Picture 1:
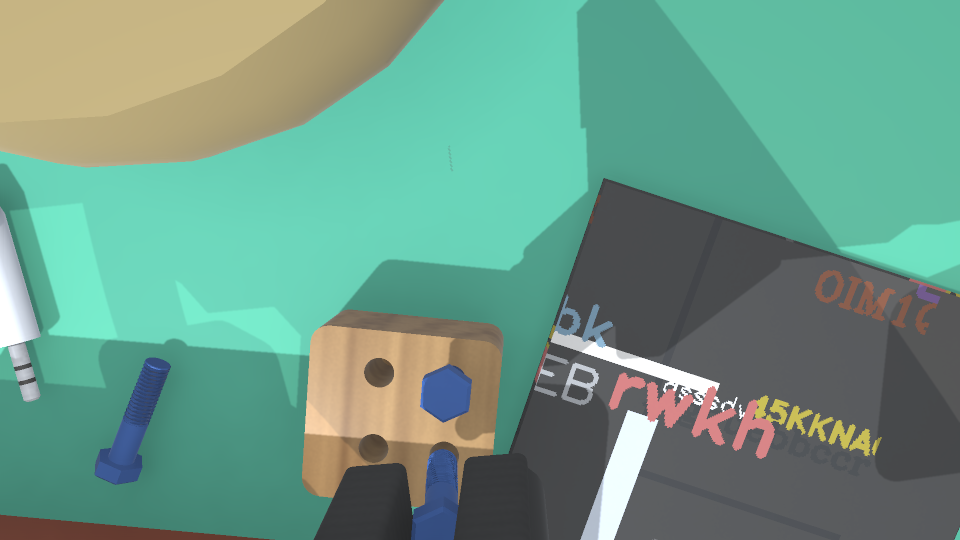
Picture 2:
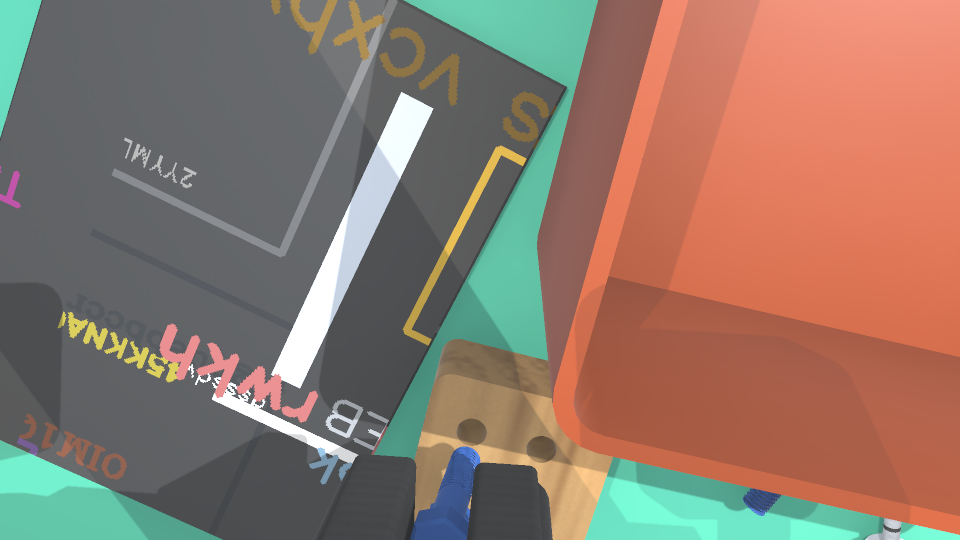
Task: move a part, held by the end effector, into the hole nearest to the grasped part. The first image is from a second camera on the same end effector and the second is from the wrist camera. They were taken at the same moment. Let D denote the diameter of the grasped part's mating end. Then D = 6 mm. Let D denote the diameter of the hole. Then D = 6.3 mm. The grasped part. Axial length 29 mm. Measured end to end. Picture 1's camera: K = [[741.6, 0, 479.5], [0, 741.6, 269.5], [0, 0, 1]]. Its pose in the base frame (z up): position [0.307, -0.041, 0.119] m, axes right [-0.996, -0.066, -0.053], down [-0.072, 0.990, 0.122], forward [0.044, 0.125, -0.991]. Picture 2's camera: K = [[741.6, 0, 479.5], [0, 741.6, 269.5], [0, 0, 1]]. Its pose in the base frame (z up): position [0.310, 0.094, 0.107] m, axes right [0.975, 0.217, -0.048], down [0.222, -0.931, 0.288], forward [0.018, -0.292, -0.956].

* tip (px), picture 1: (442, 462)
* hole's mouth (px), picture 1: (444, 456)
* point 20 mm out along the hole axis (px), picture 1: (433, 496)
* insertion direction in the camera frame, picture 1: [0.05, -0.12, 0.99]
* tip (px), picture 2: (465, 459)
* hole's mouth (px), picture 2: (471, 432)
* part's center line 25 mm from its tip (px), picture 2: (442, 531)
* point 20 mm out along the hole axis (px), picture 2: (465, 487)
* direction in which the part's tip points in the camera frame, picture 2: [0.13, -0.24, 0.96]
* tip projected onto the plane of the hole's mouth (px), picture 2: (468, 439)
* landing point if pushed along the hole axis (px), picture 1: (446, 448)

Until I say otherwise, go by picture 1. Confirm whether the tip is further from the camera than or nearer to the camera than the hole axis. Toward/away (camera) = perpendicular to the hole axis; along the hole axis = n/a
nearer

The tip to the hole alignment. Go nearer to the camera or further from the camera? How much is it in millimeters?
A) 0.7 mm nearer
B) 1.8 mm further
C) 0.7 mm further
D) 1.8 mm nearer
B

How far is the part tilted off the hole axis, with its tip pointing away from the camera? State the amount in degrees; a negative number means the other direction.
-1

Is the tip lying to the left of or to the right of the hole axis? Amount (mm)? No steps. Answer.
0.0 mm

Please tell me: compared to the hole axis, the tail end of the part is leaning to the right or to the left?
right

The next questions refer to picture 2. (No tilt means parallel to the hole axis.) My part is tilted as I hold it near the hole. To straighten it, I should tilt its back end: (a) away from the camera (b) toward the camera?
a

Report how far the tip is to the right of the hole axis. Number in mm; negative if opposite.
-0.5

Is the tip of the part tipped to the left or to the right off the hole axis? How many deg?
right, 5°

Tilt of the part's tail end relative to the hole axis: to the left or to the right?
left
